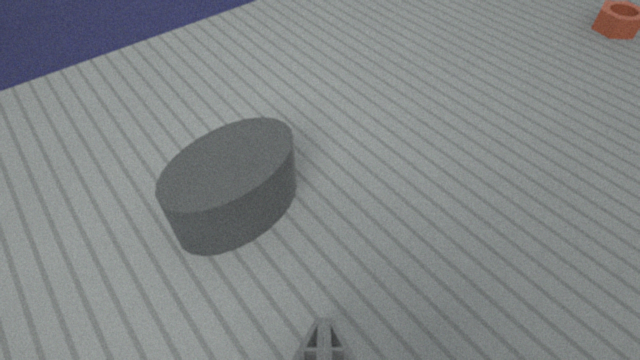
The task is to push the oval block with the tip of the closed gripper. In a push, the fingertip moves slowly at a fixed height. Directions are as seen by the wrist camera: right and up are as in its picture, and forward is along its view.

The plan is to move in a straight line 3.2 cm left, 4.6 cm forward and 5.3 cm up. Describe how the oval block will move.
It slides, and turns counterclockwise by about 40° (seen from above).

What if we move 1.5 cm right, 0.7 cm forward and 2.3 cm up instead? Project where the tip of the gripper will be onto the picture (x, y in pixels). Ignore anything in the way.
(365, 254)
